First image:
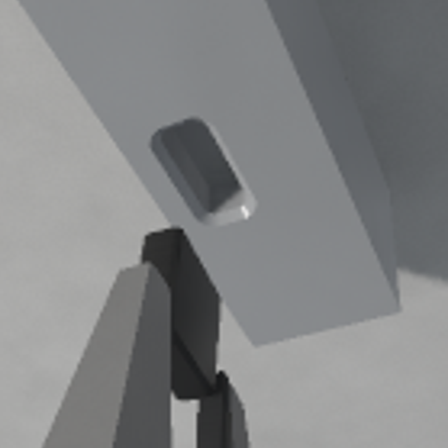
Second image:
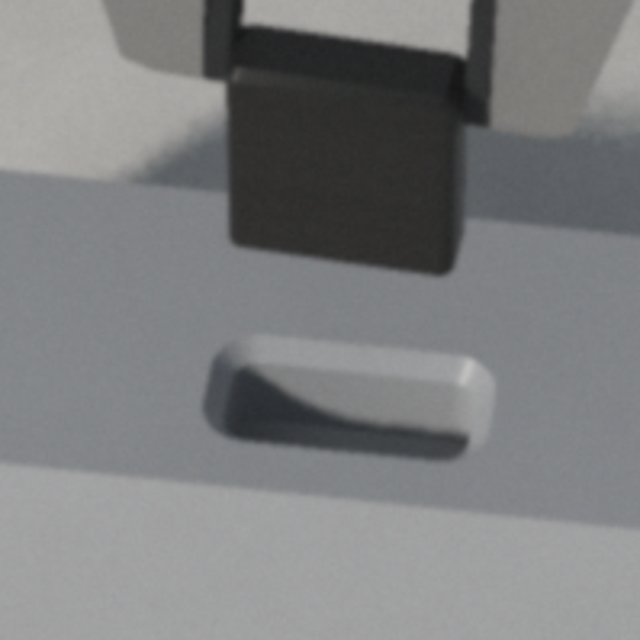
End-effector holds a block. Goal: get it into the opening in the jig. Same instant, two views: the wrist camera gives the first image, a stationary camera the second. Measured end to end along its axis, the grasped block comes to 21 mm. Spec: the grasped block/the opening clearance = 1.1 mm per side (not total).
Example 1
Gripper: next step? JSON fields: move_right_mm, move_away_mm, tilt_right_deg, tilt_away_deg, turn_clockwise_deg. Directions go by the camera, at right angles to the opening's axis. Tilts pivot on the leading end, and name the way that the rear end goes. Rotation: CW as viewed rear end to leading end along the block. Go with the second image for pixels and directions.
{"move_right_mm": 0.4, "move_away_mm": 2.0, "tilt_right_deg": 1, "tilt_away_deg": 0, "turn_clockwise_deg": -4}
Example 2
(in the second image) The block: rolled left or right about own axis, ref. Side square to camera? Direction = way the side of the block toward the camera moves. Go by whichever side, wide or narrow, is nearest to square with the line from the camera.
left
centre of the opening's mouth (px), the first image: [204, 175]
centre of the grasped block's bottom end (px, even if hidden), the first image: [184, 266]
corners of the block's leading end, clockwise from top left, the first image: [148, 233], [178, 226], [217, 297], [190, 303]
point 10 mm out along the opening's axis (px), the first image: [201, 215]
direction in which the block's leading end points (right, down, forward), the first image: [0.07, -0.80, 0.60]
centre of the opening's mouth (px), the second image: [350, 398]
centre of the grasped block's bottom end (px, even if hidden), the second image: [347, 239]
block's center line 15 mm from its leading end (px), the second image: [346, 110]
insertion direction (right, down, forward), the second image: [-0.10, 0.73, 0.68]
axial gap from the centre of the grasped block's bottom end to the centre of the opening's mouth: 21.4 mm
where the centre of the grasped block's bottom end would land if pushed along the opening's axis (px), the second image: [344, 415]
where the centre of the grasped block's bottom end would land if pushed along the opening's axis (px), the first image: [194, 178]
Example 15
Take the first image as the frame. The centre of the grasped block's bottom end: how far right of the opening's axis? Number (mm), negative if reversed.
-1.9
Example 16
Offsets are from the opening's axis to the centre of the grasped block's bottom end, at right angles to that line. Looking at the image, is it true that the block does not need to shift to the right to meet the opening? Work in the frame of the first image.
No
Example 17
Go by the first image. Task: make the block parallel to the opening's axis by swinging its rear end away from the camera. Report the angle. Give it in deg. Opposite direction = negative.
1
